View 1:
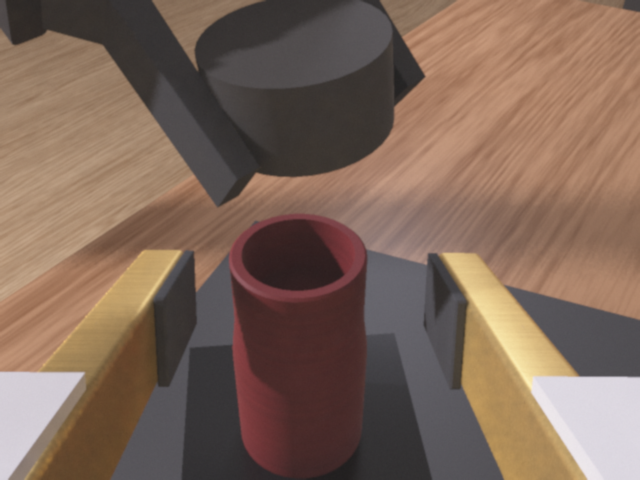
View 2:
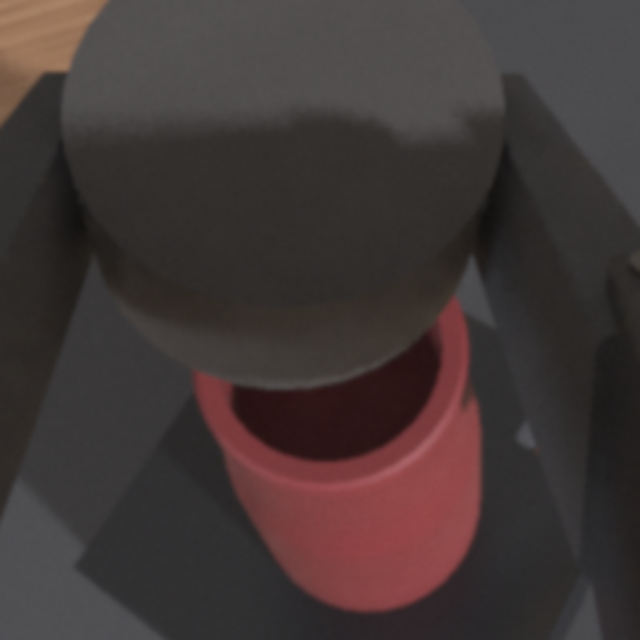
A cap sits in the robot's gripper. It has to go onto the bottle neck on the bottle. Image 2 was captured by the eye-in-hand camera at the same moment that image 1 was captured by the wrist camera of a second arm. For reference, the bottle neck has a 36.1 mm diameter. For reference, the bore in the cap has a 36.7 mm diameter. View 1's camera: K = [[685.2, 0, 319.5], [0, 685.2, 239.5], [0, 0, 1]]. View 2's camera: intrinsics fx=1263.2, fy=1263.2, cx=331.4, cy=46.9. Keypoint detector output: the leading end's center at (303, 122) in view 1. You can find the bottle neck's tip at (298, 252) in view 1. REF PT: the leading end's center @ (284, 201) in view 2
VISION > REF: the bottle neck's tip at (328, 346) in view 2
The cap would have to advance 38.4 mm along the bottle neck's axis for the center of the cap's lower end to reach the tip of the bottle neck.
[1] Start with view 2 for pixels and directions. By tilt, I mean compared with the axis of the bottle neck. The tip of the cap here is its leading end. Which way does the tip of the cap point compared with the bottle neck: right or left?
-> Left

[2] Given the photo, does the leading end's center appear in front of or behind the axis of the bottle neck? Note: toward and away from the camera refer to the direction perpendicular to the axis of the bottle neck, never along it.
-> behind

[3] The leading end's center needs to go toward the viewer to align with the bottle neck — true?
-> yes
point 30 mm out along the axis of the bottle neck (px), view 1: (296, 152)
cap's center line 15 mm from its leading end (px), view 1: (295, 62)
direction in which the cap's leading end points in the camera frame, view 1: [0.09, 0.73, 0.68]
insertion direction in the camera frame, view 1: [0.00, 0.79, 0.62]
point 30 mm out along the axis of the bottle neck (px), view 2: (301, 250)
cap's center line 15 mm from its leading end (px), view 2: (284, 129)
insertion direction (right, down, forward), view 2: [0.10, 0.55, 0.83]
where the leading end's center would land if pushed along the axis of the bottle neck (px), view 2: (321, 333)
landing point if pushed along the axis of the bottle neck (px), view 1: (305, 254)
